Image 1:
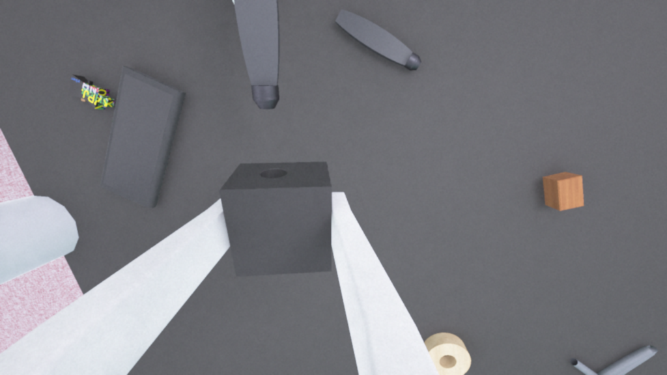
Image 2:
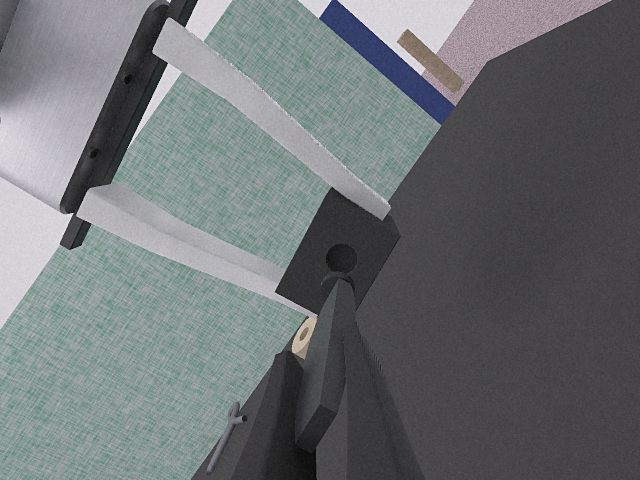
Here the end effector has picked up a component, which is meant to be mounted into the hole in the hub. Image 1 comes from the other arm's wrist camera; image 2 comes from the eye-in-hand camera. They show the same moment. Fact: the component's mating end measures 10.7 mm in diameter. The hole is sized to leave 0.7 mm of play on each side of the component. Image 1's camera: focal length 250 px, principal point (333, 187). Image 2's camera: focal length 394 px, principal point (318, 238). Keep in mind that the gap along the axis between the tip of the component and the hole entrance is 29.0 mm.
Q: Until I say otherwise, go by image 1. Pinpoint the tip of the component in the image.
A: (267, 108)
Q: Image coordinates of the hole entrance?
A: (273, 173)
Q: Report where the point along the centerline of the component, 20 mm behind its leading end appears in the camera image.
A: (261, 54)
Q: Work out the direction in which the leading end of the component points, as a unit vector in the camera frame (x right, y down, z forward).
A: [-0.01, 0.91, 0.41]
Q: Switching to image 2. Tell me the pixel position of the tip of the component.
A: (338, 284)
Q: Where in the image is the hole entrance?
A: (341, 259)
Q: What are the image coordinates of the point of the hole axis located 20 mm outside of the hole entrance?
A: (339, 275)
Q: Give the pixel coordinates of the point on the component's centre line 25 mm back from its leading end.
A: (333, 316)
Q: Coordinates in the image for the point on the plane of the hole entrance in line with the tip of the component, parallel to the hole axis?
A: (341, 259)
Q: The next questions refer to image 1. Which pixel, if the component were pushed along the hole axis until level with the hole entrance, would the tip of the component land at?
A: (273, 173)
